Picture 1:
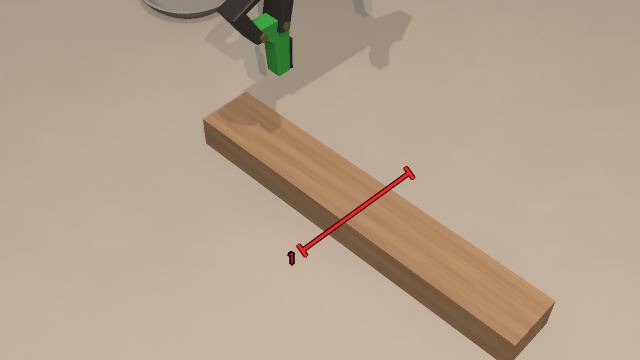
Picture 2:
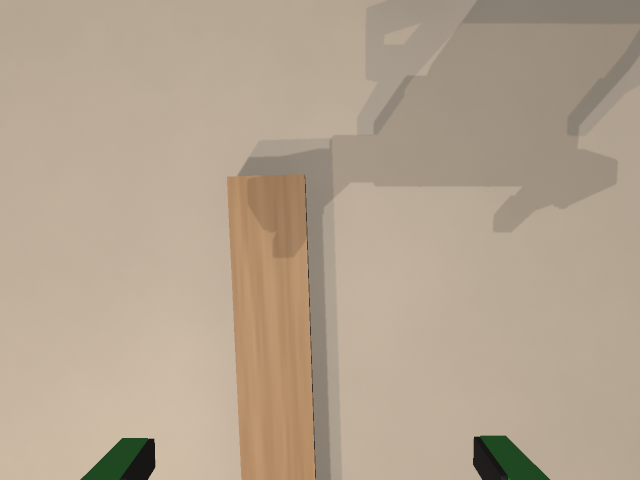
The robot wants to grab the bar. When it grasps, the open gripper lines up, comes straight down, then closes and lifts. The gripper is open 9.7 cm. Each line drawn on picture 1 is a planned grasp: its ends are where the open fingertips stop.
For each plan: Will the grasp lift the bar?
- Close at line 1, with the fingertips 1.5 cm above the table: Yes.
